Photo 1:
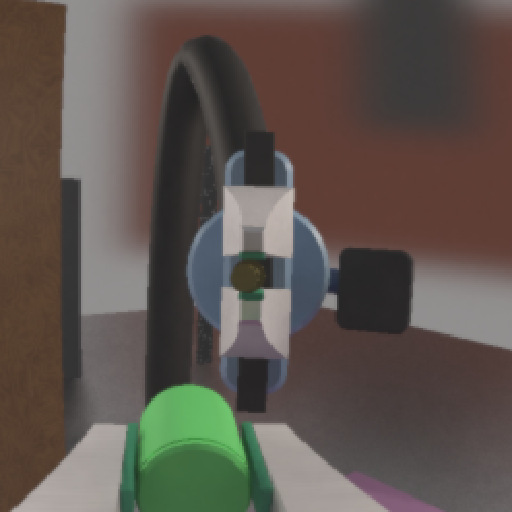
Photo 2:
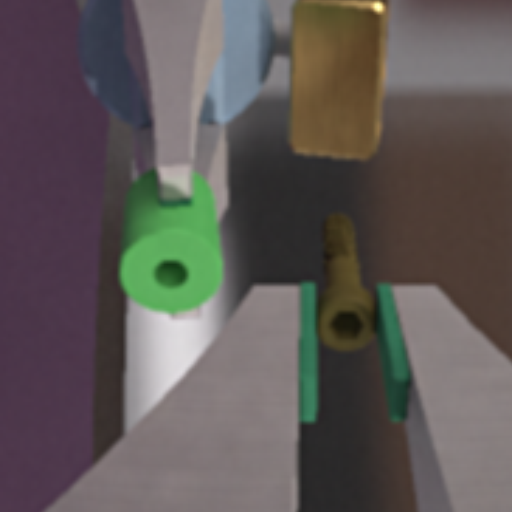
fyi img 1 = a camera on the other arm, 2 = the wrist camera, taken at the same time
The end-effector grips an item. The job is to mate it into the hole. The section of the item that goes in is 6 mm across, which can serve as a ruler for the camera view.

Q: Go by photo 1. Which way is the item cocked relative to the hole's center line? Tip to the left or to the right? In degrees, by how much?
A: 8 deg left

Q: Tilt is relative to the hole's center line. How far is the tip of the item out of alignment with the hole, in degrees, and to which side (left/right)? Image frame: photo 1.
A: 8 degrees, left

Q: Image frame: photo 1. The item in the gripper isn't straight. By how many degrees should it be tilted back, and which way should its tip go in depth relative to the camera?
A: 12°, tip away from the camera

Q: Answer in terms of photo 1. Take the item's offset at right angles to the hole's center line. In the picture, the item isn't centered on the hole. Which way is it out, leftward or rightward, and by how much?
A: Rightward, 20.7 mm

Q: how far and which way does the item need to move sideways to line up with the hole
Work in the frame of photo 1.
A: 20.7 mm left

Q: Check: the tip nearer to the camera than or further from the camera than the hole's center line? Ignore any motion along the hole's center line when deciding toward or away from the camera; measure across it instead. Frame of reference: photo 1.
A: nearer

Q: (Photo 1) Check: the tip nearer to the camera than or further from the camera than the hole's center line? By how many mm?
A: 27.9 mm nearer

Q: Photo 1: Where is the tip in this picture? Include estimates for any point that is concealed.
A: [244, 278]

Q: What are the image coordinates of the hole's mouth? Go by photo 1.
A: [187, 428]

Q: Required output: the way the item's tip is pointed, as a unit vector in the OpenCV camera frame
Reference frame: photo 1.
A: [-0.18, 0.15, -0.97]

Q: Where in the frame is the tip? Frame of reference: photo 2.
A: [337, 227]

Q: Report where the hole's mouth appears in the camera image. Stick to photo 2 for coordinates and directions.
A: [171, 274]

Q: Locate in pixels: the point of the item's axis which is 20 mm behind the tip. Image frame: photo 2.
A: [341, 272]

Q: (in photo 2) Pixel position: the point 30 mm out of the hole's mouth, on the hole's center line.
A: [173, 378]

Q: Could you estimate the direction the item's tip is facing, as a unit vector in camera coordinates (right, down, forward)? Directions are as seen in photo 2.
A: [0.00, -0.33, 0.94]

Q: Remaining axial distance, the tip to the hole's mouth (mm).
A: 4.7 mm

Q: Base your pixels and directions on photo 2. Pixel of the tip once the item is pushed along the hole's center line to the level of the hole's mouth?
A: [332, 214]

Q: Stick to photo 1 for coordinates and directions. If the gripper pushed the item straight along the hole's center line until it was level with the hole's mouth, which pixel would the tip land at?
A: [247, 283]

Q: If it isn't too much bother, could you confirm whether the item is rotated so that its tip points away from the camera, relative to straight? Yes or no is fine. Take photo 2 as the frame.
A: Yes

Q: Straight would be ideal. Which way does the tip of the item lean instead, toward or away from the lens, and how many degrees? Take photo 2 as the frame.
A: Away from the lens, 12°
